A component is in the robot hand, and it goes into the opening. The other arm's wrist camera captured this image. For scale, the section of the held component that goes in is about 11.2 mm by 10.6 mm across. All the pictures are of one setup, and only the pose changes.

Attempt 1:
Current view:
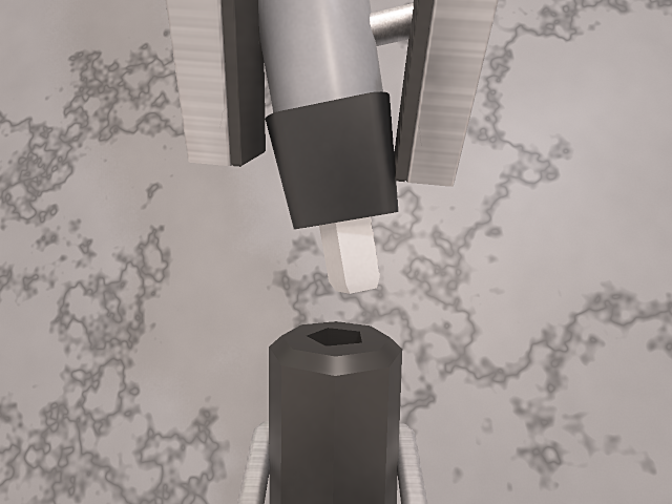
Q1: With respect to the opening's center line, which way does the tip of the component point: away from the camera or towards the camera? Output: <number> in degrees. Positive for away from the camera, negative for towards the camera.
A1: 1

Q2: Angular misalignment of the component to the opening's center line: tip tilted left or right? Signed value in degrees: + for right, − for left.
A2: 11

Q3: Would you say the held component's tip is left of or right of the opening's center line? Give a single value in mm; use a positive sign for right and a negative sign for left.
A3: 4.3

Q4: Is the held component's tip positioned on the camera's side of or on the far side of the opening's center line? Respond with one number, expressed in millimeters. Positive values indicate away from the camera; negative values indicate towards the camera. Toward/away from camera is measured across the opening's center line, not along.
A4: 3.0
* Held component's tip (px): (358, 287)
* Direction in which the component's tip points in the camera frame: [0.17, 0.98, 0.11]

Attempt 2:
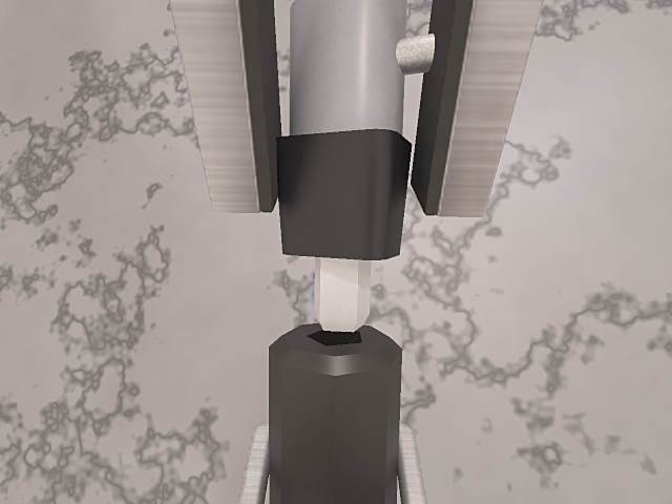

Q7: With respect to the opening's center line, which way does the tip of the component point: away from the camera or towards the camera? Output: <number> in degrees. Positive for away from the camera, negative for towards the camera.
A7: 0

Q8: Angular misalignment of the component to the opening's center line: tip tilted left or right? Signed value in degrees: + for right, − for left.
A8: 0

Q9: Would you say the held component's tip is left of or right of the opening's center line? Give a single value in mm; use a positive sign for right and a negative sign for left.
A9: 0.8

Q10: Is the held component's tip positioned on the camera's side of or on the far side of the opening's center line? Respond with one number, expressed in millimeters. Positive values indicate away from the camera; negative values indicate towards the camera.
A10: -1.5
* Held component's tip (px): (340, 325)
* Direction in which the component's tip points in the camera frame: [-0.02, 0.99, 0.11]

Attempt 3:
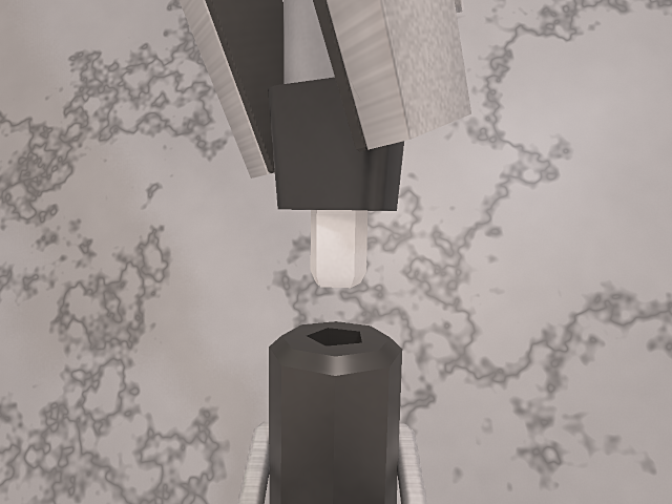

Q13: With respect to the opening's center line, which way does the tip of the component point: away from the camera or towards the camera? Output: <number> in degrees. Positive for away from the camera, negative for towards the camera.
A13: 1

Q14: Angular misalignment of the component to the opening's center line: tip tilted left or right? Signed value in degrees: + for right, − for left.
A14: 0

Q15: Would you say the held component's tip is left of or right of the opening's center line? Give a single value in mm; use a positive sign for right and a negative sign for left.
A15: 0.0

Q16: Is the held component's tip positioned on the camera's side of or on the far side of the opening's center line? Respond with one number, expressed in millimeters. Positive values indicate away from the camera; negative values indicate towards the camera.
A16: -1.7
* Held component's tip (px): (337, 283)
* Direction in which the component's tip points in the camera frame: [-0.02, 0.99, 0.12]

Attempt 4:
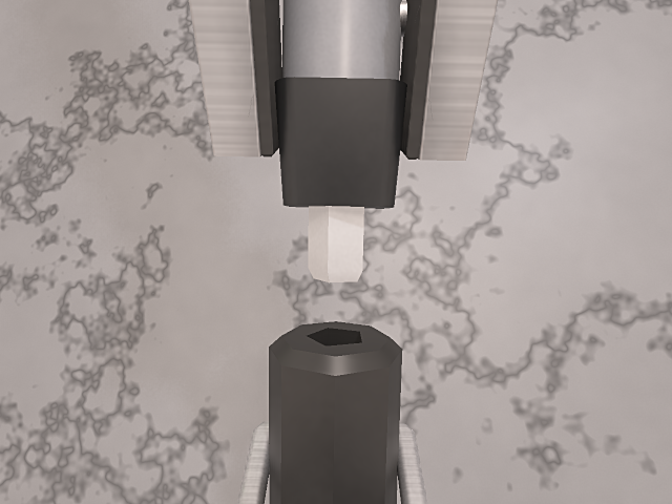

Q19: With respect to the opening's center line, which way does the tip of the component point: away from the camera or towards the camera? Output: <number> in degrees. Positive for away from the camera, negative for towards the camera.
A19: 0

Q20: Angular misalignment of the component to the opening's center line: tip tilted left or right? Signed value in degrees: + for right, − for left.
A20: 0

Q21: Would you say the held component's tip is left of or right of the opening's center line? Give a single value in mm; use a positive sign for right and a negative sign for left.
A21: 0.0

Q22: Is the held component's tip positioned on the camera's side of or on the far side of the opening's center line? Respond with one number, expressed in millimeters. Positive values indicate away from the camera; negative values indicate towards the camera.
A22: 0.0
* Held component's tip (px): (337, 278)
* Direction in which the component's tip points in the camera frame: [-0.02, 0.99, 0.11]

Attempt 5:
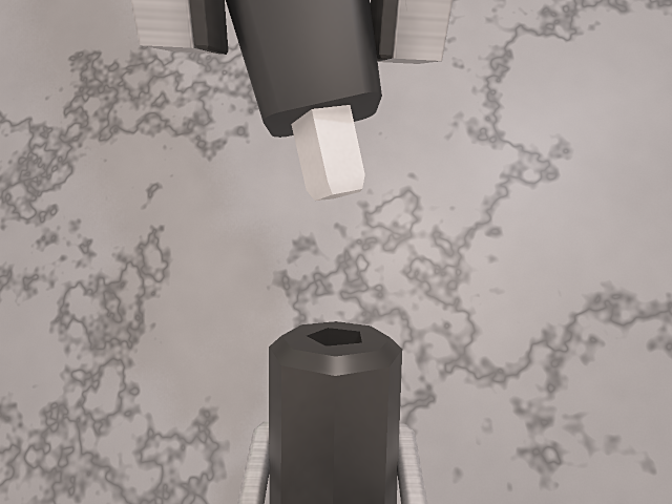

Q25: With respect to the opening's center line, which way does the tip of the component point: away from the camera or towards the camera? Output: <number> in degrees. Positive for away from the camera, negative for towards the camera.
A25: -2

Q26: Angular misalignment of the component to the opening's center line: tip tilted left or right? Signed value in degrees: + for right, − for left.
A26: 14

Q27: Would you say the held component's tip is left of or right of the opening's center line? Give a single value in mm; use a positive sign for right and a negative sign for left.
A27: 0.3

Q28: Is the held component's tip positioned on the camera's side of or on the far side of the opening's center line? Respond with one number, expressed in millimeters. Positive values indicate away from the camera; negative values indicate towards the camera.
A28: -4.7
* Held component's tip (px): (340, 195)
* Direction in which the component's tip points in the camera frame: [0.22, 0.97, 0.08]

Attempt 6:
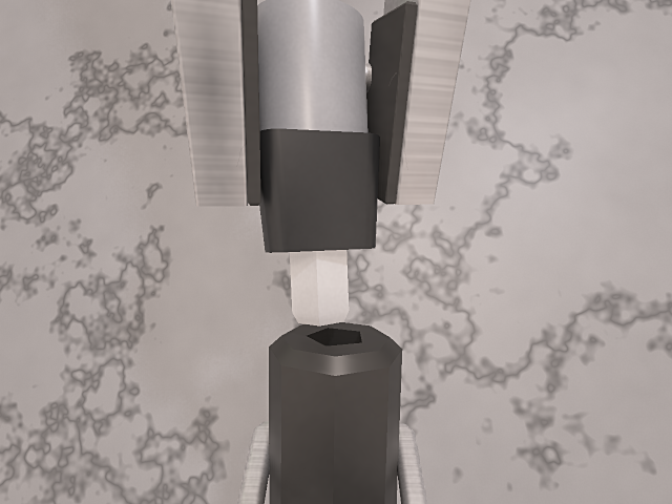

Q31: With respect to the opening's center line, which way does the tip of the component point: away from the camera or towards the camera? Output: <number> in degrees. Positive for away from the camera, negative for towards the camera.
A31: -4

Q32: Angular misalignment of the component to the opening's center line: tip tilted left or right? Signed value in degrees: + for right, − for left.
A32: 3

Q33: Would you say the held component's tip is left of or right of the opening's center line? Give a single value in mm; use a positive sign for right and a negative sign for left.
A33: -3.0

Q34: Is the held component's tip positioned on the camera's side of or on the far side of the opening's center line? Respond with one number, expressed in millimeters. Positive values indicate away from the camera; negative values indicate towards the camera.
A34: -0.1
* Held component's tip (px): (321, 320)
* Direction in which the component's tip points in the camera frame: [0.04, 1.00, 0.03]
